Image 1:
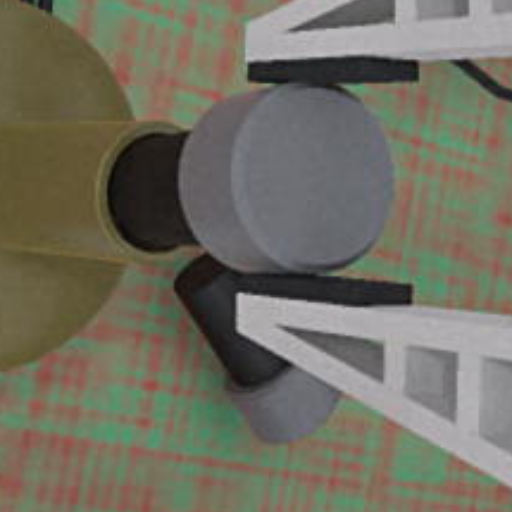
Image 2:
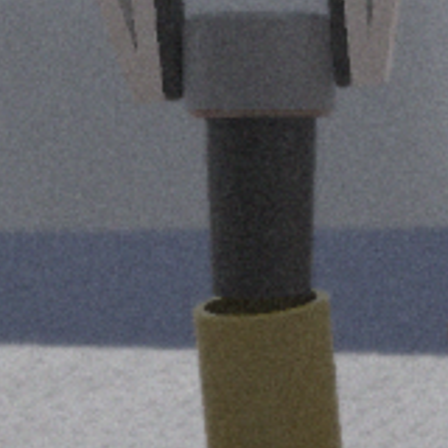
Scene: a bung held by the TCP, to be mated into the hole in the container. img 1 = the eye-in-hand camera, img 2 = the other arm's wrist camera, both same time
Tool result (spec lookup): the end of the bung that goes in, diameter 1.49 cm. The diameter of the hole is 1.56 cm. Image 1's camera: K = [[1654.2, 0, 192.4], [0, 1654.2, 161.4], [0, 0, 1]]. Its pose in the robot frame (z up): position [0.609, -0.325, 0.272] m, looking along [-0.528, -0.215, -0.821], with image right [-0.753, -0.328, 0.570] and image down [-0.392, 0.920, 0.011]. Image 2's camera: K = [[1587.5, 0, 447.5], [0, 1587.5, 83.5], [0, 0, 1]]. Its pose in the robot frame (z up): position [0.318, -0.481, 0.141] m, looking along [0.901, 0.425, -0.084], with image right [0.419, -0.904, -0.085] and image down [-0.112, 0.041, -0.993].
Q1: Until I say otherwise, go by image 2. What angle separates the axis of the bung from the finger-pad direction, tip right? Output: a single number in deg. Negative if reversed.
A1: -4

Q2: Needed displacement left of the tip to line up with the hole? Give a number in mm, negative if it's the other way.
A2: 0

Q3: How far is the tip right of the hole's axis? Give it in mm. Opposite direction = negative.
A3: 0

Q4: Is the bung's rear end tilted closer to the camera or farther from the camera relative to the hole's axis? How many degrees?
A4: 6° farther

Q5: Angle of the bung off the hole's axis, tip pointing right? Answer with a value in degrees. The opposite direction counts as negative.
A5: -5

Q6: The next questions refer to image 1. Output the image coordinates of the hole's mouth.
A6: [158, 193]

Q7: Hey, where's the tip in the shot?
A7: [161, 191]

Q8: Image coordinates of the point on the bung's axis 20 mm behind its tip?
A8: [238, 184]

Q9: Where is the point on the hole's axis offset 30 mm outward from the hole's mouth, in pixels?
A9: [305, 200]

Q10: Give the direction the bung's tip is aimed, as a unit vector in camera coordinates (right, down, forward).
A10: [-0.47, 0.06, 0.88]

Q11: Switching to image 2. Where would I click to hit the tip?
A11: [262, 293]

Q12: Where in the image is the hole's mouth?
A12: [260, 301]

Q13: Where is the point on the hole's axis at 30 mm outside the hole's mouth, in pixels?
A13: [239, 82]

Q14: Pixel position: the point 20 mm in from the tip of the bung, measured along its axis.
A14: [261, 146]

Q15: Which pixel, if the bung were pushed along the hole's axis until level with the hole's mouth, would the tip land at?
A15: [262, 301]

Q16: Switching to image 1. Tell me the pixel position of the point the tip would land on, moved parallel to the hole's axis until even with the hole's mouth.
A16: [157, 191]

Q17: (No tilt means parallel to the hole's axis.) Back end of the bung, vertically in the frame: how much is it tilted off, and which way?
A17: 4°, up

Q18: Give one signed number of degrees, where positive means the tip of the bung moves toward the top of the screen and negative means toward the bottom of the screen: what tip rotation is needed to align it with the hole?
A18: 4
